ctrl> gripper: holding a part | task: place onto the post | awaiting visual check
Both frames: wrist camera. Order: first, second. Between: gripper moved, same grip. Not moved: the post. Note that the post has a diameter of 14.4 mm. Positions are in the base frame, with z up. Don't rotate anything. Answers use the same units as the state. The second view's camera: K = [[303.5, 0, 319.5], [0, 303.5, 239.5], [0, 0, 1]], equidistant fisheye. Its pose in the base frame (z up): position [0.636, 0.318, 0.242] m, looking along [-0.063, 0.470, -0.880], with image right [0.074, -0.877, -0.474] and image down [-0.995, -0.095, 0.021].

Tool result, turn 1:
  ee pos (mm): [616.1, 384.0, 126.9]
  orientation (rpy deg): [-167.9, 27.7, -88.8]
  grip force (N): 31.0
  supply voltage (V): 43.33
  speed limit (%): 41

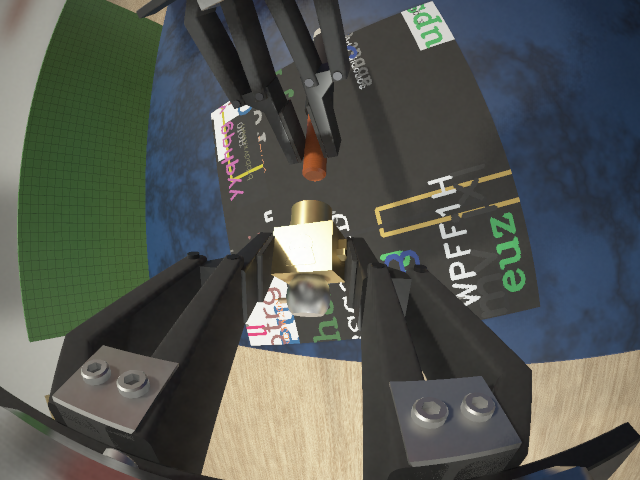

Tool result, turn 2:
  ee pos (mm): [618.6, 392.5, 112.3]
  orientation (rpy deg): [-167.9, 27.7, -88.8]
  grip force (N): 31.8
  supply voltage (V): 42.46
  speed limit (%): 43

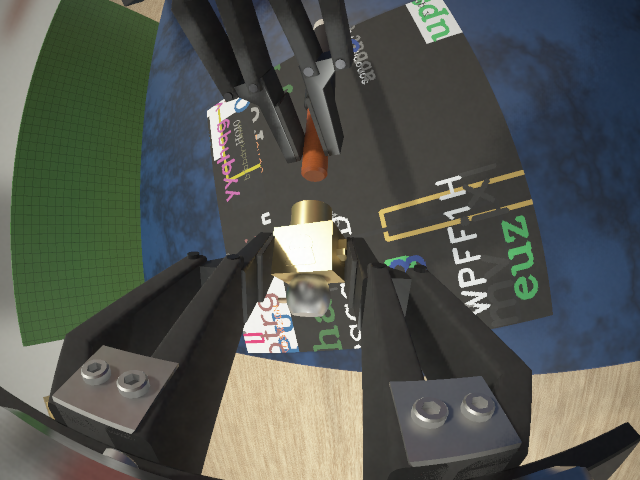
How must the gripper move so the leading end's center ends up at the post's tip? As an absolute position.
[637.1, 397.0, 104.7]
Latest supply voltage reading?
42.46 V
